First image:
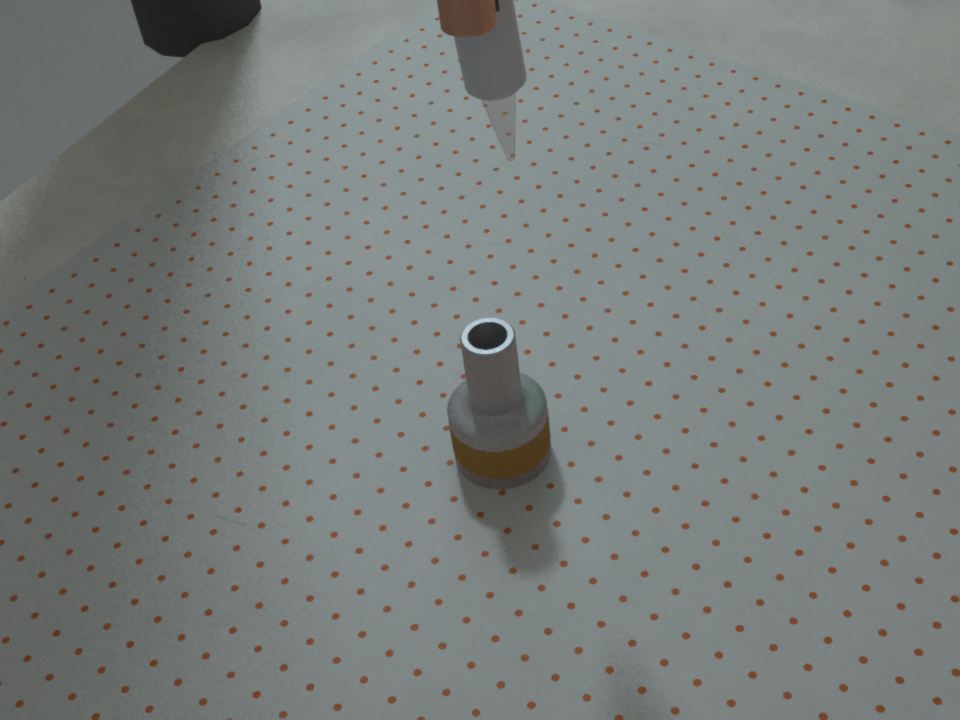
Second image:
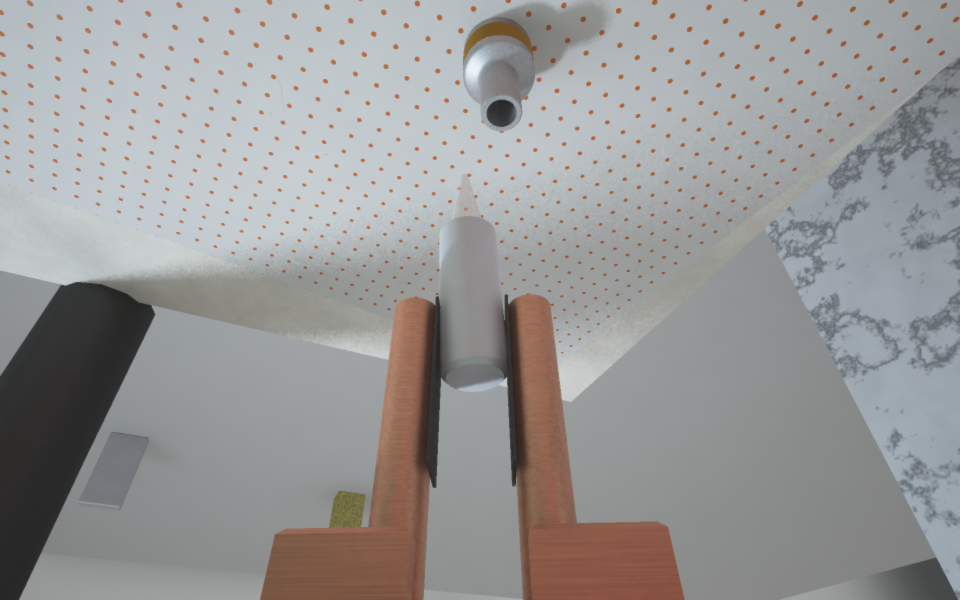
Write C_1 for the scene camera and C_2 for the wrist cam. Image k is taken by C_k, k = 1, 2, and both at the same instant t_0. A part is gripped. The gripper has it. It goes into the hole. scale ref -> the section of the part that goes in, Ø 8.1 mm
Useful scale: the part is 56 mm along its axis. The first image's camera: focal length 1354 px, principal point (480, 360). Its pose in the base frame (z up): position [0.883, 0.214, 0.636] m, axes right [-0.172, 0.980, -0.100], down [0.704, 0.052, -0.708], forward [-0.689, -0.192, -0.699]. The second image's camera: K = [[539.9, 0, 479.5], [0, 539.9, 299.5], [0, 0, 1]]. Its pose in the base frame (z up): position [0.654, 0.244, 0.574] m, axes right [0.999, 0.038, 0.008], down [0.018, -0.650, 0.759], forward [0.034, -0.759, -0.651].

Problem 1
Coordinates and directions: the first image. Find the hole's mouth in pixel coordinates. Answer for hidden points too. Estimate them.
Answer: (487, 335)

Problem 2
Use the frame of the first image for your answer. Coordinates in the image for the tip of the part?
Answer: (511, 159)

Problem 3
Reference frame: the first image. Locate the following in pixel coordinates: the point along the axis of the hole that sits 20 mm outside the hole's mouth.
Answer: (478, 269)

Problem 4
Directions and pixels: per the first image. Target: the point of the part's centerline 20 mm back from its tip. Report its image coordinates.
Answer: (495, 81)

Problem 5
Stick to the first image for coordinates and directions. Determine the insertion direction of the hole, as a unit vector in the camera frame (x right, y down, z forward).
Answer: [0.10, 0.71, 0.70]

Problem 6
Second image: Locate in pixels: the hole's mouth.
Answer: (501, 113)

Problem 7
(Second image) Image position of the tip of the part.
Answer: (464, 176)

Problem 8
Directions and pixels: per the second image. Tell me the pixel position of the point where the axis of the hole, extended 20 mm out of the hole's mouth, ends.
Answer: (503, 151)

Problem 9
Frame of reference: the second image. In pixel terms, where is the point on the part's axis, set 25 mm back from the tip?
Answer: (468, 252)

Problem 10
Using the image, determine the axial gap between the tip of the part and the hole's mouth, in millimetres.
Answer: 41.8

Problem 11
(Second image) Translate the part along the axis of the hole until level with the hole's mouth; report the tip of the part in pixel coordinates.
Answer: (466, 89)

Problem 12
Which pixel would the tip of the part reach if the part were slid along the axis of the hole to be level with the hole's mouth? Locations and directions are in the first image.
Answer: (526, 304)

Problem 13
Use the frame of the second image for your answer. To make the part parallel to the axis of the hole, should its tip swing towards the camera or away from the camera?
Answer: Away

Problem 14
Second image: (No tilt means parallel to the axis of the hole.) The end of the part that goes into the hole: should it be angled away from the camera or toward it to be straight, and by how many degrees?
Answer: Away from the camera, 4°

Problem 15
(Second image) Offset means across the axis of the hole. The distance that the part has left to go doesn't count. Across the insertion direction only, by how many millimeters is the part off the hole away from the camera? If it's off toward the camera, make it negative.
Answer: -8.0 mm

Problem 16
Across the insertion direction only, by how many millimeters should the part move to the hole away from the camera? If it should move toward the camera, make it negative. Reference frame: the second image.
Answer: +8.0 mm

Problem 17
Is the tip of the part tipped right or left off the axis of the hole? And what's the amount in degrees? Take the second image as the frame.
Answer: 2° left
